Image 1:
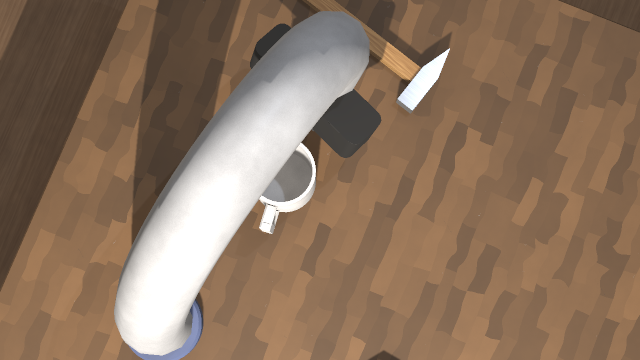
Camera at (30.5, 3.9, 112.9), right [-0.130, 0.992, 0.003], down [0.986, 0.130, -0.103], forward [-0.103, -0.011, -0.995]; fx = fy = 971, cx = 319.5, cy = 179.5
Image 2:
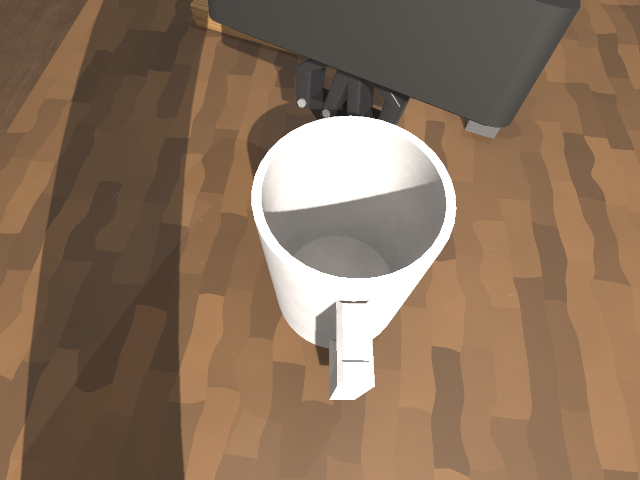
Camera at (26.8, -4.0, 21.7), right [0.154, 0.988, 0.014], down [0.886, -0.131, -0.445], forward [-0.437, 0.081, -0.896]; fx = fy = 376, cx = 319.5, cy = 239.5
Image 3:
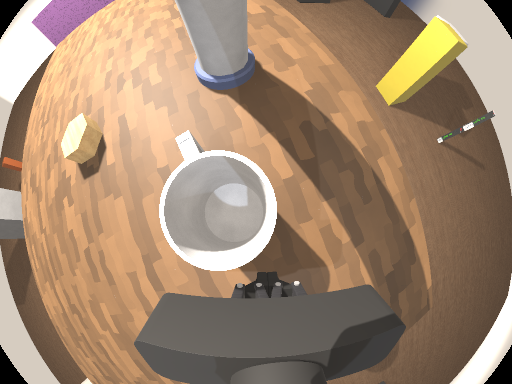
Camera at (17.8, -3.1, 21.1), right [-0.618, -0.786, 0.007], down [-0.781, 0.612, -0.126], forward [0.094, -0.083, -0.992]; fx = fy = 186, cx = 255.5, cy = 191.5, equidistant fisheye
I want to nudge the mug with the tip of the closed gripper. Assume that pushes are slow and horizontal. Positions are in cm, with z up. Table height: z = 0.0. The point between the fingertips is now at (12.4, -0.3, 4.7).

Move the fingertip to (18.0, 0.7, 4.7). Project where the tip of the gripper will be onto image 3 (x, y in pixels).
(219, 239)

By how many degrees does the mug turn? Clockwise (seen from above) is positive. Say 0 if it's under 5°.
23
